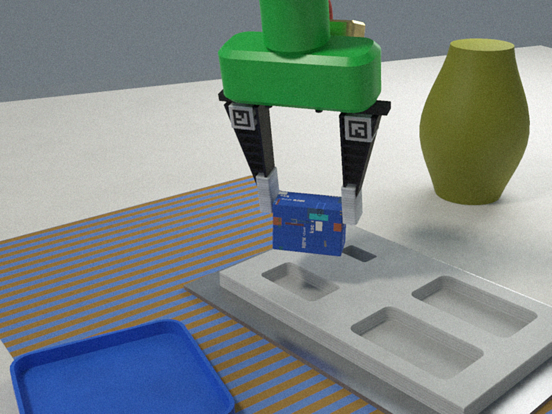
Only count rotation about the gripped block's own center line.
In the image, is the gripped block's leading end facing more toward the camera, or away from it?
Away

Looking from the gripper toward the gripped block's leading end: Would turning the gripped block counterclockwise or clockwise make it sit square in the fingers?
Clockwise

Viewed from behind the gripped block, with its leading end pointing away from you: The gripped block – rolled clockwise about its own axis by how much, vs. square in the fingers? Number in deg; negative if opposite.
-9

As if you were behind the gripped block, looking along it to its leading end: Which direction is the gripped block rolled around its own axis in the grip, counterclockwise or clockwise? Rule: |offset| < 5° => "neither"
Counterclockwise

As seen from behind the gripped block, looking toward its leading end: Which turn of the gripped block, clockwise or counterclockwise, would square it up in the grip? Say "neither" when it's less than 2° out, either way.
Clockwise
